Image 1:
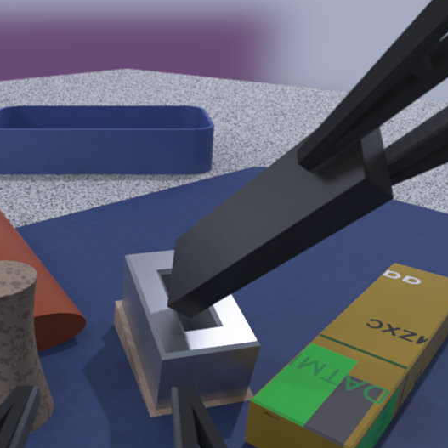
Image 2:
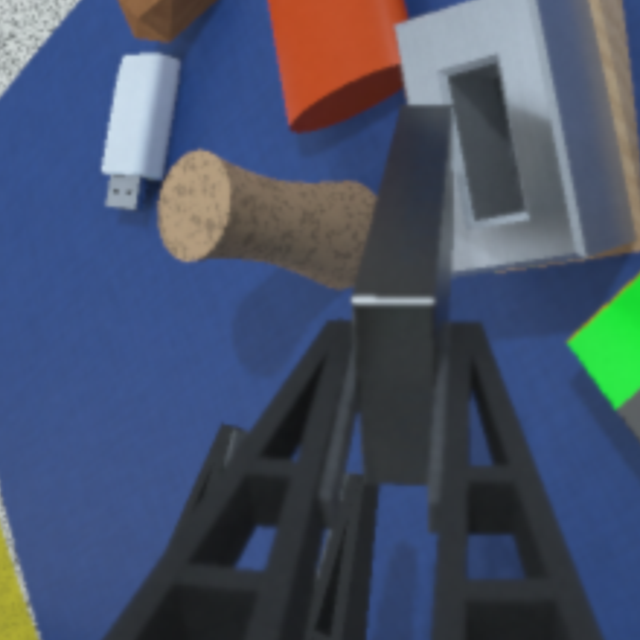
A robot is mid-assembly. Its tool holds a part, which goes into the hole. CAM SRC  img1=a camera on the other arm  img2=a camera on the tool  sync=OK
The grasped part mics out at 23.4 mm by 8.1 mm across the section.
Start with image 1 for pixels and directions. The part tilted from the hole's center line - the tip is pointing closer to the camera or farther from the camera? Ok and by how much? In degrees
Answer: farther, 13°
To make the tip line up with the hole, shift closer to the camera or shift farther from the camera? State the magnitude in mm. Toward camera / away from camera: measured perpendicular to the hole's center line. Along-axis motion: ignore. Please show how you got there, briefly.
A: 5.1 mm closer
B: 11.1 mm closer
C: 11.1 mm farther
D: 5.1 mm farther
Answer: Image 1: tip at [182, 278], hole at [188, 296]
Image 2: tip at [428, 173], hole at [482, 143]
Let g be the gap along the axis, d the offset away from image 1's camera, and s the offset to the right in image 1
s ≈ -2.5 mm
In image 1 it looks 4.9 mm out along the axis: 0.75 g + 0.66 d + 0.01 s = 4.9
In image 2 it looks 4.2 mm across the axis (down is positive): -0.96 d + 0.28 s = 4.2
Solving: g = 11.1 mm, d = -5.1 mm
=> D
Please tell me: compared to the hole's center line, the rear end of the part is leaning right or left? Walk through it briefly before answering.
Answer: Tip at [182, 278]
50 mm back along its center line: [321, 181]
If it were straight, that would be at [207, 109]
The difference has a component of 123.4 px right
At about 4.6 px/mm, that's 123.4 / 4.6 = 26.8 mm
Its rear end leans asin(26.8 / 50) = 32° that way, so its tip points left
=> right
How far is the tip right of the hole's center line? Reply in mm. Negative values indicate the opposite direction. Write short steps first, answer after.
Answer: Tip at [182, 278], hole at [188, 296]
Gap along the axis ≈ 11.2 mm
Pushed straight in, it lands at [178, 306]
Its miss has a component of 8.4 px left
Scale that way ≈ 3.34 px/mm
Offset = 8.4 / 3.34 = 2.5 mm
=> -2.5
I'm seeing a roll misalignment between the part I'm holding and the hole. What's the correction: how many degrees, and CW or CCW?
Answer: 17° CCW
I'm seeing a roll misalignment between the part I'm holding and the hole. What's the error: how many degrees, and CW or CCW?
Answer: 17° CW
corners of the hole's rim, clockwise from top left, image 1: [160, 271], [191, 268], [218, 324], [185, 328]
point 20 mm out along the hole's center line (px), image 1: [196, 244]
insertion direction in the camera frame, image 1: [-0.05, 0.78, 0.62]
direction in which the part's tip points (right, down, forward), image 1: [-0.54, 0.44, 0.72]
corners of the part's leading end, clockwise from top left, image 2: [401, 103], [452, 103], [453, 239], [404, 239]
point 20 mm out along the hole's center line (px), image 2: [414, 148]
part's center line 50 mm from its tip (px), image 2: [405, 335]
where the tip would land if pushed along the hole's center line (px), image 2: [464, 169]
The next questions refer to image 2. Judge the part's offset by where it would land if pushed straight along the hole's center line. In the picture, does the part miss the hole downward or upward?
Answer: It misses downward in the picture.
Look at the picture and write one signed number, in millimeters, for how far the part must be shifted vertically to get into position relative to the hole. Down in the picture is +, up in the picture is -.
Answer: -4.1 mm
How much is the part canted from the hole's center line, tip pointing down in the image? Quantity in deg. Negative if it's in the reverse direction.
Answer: -20
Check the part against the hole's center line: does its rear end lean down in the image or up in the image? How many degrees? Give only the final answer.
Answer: down, 20°
